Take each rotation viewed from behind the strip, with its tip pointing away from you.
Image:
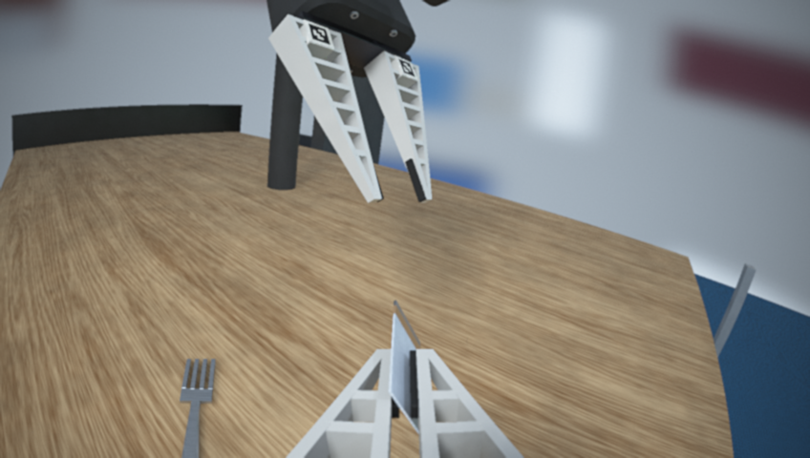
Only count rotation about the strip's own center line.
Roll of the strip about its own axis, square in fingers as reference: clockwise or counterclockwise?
counterclockwise
